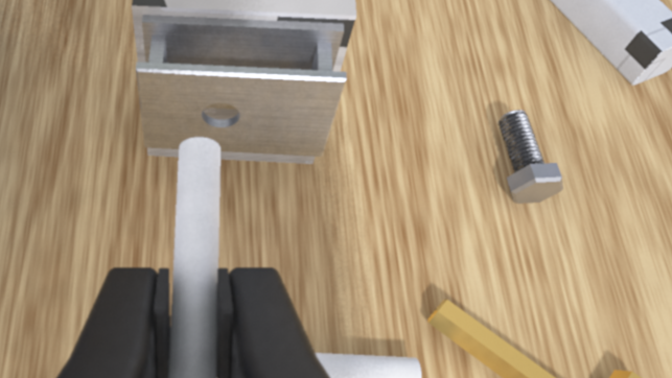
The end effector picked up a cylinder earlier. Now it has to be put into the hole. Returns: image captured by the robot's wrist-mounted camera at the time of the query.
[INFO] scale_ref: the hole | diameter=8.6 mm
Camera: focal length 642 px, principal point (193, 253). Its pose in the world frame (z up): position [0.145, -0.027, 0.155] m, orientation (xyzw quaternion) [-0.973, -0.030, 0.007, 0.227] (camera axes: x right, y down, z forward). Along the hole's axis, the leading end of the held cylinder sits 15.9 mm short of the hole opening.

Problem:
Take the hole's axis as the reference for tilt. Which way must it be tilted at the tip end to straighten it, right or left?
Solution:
right
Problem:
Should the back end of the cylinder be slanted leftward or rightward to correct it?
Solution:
It should be slanted leftward.
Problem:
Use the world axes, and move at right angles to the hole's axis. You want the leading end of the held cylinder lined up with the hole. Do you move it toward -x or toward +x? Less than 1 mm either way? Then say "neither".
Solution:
+x
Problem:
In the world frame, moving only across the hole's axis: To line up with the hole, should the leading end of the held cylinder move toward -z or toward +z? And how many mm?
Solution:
9 mm -z
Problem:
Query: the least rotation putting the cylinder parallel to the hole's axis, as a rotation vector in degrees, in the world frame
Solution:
[-3, 0, -2]
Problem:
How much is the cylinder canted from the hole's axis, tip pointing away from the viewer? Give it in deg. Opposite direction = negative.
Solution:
-3
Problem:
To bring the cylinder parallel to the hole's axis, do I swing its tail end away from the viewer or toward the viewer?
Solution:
Toward
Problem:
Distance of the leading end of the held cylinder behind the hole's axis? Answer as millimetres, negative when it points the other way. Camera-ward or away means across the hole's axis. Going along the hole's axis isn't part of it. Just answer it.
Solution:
-9
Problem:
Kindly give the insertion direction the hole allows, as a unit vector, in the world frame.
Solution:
[0.00, 1.00, 0.00]
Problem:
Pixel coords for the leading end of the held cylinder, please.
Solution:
(199, 148)
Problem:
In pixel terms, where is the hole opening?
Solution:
(220, 115)
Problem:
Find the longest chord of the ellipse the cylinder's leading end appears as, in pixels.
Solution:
41
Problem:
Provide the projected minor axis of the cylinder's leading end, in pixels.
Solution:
23
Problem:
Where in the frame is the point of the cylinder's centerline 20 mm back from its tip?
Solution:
(196, 239)
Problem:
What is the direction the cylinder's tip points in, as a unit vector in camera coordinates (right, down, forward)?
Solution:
[0.03, -0.92, 0.40]
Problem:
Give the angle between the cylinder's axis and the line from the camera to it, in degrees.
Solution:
57
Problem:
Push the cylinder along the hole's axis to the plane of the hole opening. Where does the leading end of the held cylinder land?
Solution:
(204, 87)
